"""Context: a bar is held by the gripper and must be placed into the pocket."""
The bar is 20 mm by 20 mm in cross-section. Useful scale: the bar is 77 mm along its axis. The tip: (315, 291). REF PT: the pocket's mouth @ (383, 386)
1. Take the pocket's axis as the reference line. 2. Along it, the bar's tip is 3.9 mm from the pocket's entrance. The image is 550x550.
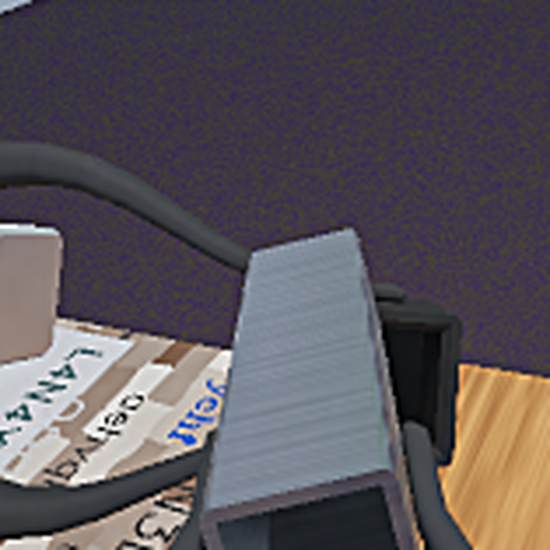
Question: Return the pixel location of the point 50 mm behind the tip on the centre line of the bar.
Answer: (317, 436)
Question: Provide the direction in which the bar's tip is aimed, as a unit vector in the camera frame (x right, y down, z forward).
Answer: [-0.01, -0.20, 0.98]
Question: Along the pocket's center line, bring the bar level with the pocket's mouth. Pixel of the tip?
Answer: (313, 289)
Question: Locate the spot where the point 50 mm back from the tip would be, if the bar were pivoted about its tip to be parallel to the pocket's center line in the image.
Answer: (337, 332)
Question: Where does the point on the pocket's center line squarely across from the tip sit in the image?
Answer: (386, 391)
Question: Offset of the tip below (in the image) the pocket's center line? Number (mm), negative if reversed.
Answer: -18.1
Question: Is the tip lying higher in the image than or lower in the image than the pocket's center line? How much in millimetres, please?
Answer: higher, 18.1 mm
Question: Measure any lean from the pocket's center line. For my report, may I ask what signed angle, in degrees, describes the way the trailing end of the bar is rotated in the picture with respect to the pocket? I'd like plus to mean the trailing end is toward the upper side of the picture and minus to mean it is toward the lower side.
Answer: -15°
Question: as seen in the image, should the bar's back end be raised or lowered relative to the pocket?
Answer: it should be raised.
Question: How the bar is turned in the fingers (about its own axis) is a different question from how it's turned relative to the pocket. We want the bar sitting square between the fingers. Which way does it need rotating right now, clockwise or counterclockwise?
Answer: It needs rotating clockwise, by 13°.
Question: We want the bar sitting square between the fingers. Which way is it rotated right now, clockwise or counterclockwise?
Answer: Right now it's rotated counterclockwise, by 13°.
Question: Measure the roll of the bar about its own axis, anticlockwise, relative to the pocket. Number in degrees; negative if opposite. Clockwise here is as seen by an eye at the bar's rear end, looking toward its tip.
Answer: 19
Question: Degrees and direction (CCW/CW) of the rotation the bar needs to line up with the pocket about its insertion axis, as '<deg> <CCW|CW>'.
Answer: 19 CW
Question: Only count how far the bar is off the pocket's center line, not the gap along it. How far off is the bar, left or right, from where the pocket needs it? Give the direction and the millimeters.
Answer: 13.0 mm left
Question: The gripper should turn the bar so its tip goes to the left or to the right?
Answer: So the tip goes to the left.
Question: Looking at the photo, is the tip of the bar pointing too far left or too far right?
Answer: It's pointing too far right.
